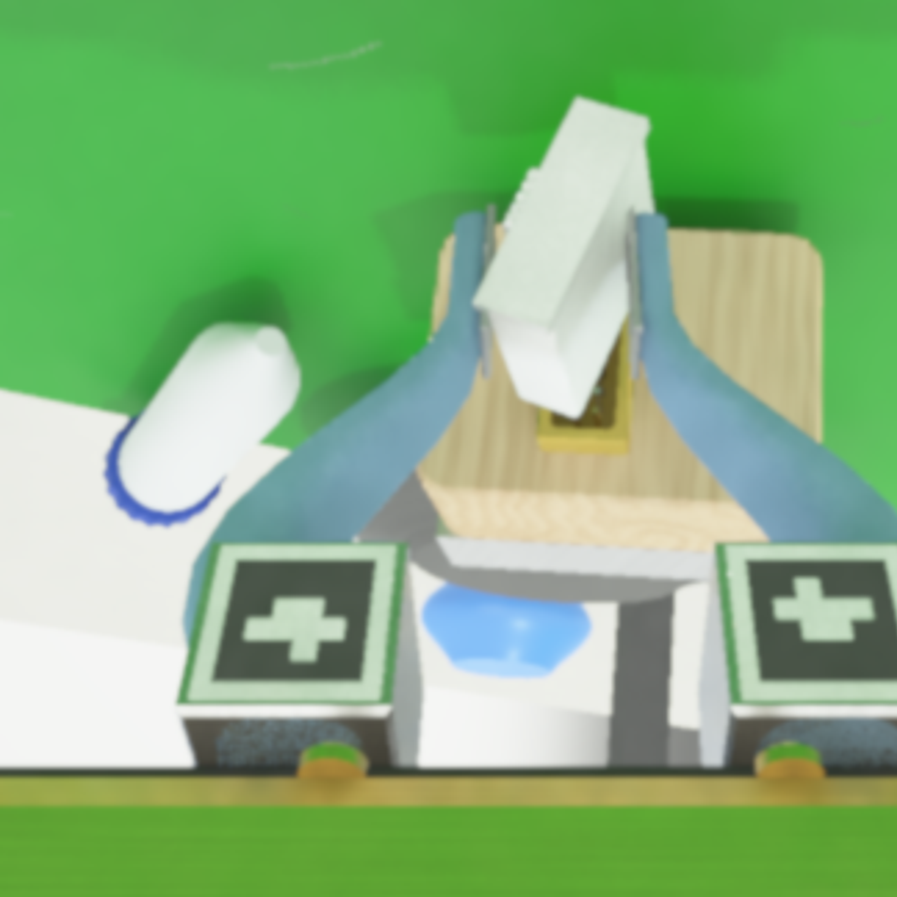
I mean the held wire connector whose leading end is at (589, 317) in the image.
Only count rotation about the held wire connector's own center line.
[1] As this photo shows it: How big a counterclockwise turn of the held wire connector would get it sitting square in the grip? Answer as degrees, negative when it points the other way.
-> +24

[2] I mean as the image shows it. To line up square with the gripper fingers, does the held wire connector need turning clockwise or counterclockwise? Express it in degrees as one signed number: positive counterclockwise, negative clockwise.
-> +24
